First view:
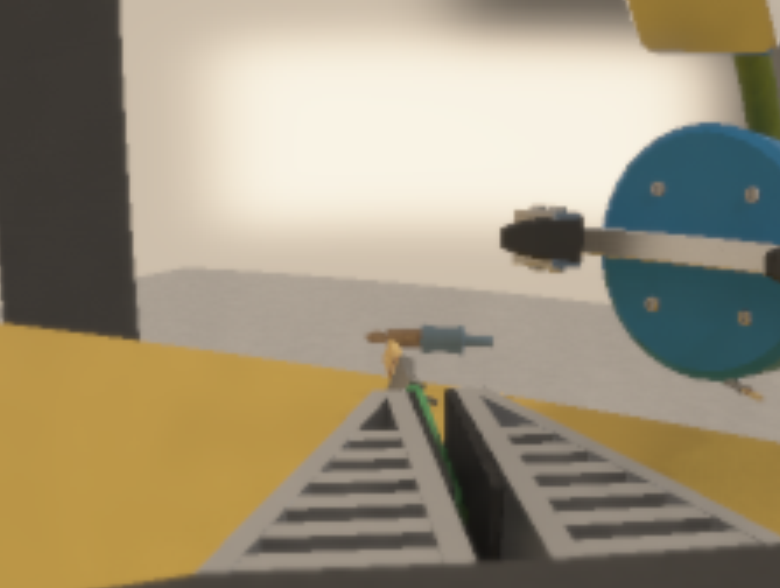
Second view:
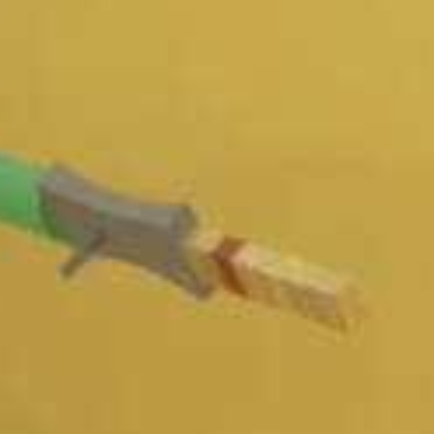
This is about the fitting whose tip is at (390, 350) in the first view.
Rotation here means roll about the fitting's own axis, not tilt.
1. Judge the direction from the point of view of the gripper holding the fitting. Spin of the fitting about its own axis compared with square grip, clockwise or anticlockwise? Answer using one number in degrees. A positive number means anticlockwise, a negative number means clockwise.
-21
